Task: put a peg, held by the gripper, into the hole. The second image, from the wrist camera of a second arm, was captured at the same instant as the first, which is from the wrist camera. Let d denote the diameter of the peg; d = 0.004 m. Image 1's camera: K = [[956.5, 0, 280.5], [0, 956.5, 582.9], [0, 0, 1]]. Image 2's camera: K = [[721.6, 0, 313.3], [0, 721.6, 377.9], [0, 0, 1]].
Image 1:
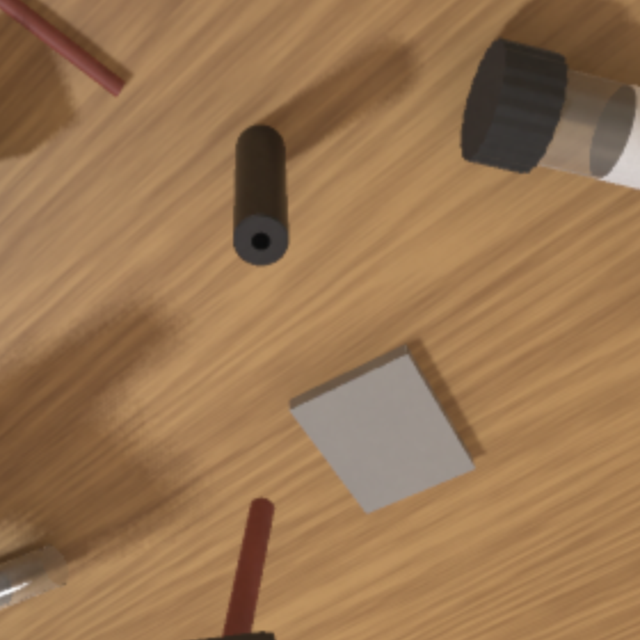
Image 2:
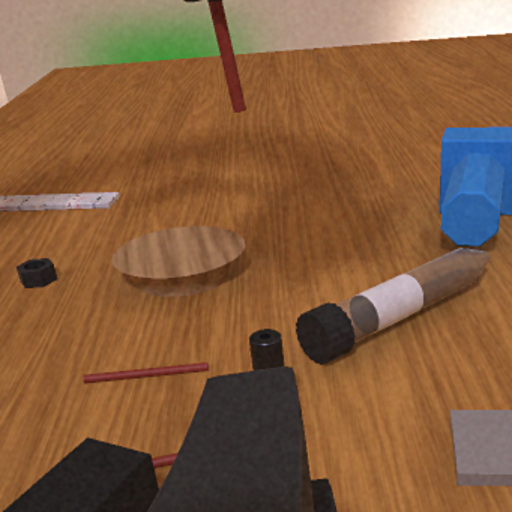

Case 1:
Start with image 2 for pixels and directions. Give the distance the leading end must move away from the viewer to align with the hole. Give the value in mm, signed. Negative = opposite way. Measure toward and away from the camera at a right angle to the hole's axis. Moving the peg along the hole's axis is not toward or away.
0

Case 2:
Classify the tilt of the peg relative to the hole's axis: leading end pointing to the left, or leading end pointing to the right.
Right

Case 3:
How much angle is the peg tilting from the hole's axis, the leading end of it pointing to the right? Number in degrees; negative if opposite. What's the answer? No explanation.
7

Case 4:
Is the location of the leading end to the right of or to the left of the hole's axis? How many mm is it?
0 mm

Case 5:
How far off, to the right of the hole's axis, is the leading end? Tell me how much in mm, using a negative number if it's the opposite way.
0

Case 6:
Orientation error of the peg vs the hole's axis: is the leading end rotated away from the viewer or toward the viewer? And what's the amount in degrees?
5 degrees away

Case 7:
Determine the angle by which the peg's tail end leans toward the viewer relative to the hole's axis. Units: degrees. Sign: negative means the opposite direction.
5

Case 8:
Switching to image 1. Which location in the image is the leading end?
(262, 506)

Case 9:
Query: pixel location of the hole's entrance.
(260, 241)

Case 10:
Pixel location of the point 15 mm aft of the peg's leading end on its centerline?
(248, 575)

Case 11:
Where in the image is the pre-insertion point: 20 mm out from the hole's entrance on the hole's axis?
(261, 294)

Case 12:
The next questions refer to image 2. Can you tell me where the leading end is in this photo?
(239, 110)

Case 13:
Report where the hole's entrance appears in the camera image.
(265, 336)

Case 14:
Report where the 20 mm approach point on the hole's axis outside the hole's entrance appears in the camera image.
(259, 287)

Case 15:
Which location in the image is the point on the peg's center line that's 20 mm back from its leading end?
(224, 41)

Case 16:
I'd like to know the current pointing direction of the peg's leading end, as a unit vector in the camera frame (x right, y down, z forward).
[0.16, 0.77, 0.61]

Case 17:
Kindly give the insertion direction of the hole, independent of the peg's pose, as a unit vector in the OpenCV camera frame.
[0.06, 0.84, 0.54]

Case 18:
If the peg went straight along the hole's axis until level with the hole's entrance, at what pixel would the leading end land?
(265, 336)

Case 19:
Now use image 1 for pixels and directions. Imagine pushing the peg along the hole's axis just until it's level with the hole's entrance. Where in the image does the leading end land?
(261, 241)

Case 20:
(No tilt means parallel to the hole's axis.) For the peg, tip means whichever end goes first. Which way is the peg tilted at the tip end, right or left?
Right

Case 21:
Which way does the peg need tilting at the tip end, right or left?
Left

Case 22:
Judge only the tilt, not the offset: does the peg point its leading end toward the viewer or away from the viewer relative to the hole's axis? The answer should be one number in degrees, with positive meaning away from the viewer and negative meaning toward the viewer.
1
